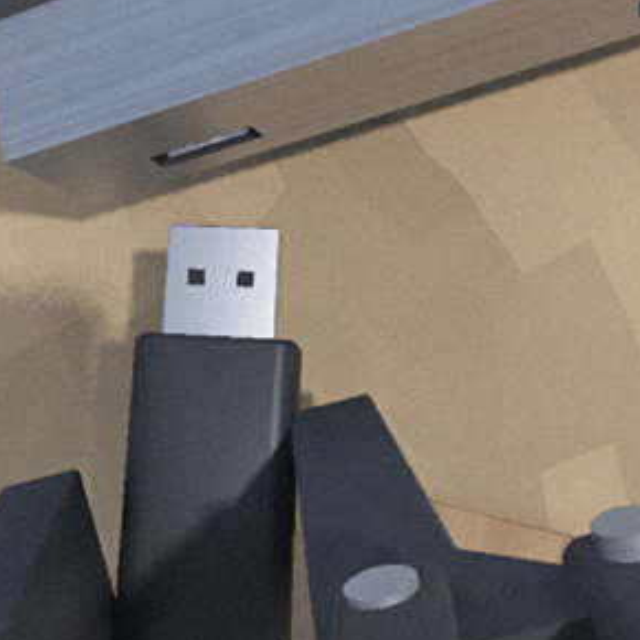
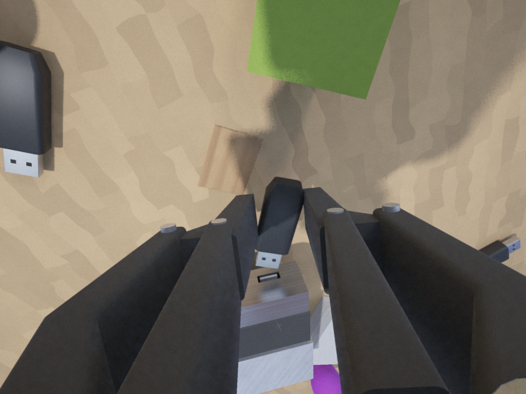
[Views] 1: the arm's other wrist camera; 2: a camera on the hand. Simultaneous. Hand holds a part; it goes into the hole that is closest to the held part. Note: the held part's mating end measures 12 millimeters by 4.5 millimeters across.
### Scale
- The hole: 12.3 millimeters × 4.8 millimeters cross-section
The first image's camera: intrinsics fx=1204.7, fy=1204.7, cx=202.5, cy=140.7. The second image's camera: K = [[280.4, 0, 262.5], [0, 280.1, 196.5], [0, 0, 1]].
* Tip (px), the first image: (226, 229)
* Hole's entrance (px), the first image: (206, 147)
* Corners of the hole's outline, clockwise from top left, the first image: (148, 158), (251, 125), (264, 136), (164, 167)
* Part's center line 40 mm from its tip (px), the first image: (203, 619)
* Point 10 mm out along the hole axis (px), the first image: (225, 232)
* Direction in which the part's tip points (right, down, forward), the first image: [0.06, -0.97, 0.25]
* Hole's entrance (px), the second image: (268, 277)
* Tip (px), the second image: (266, 264)
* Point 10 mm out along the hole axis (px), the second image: (267, 264)
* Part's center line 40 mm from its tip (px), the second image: (283, 200)
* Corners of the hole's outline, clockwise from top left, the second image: (256, 276), (278, 271), (280, 277), (258, 283)
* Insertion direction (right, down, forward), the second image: [0.09, 0.84, 0.54]
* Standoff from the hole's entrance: 9.7 mm
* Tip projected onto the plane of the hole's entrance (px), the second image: (268, 277)
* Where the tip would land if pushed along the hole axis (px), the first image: (208, 146)
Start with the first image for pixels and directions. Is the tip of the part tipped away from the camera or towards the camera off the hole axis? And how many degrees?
Towards, 3.5 degrees
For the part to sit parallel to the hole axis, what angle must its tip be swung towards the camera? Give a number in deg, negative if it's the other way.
-3.5
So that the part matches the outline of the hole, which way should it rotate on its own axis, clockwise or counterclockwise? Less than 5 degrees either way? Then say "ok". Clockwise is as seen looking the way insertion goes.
Counterclockwise
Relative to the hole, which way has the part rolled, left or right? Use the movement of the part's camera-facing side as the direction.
Right
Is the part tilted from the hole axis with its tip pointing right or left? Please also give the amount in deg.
Right, 15.6 degrees
